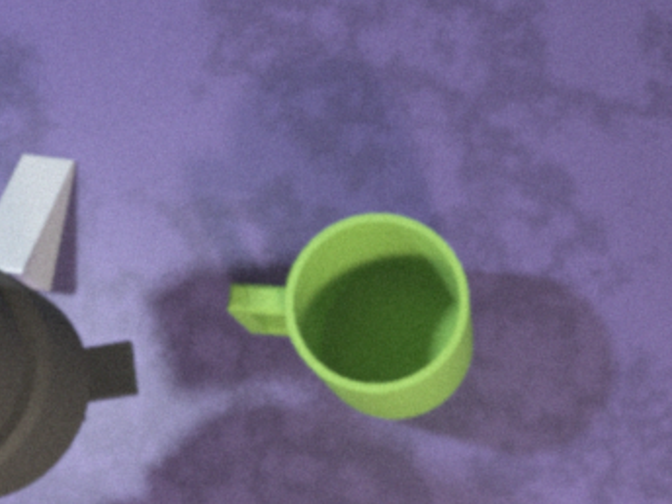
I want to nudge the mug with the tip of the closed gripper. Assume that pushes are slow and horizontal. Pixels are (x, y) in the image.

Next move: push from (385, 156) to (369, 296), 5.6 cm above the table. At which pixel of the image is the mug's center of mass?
(374, 324)

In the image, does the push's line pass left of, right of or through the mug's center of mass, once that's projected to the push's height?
Through it

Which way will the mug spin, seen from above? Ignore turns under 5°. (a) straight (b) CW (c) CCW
a
